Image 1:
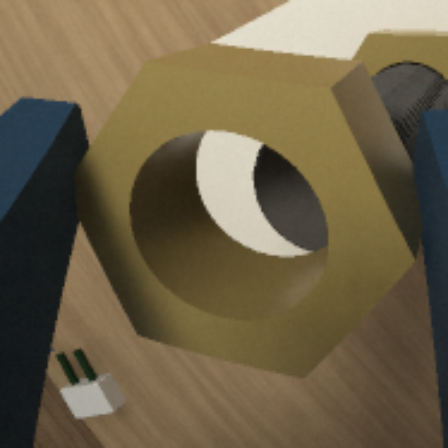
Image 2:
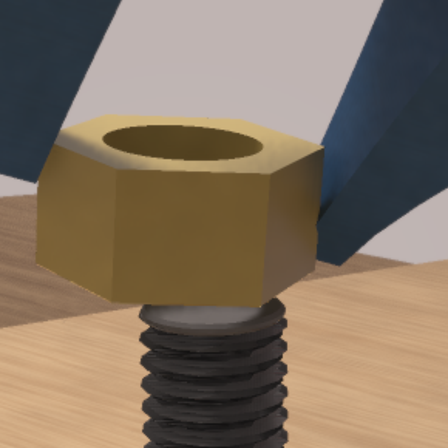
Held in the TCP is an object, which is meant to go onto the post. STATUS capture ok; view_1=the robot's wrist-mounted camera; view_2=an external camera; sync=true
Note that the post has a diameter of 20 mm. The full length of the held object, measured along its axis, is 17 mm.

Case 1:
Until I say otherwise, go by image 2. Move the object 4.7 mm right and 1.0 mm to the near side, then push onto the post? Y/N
No. Tilt the object's rear end 4 degrees left and 2 degrees to the far side, pivoting on its leading end. Then make that move, and slide it straight on.
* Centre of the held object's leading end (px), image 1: (275,179)
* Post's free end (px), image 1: (323,187)
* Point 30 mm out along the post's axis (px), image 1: (217,273)
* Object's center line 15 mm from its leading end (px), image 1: (231,223)
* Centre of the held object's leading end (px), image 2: (176,268)
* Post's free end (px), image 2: (212,304)
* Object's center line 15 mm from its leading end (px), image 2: (182,157)
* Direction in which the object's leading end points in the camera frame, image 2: [-0.05, 0.94, 0.33]
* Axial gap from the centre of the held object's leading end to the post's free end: 4.8 mm
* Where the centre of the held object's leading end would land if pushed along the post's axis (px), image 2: (177,303)
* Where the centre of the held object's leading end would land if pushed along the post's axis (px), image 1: (289,170)
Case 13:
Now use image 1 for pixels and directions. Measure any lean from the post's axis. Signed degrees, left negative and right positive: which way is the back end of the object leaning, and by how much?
+4°
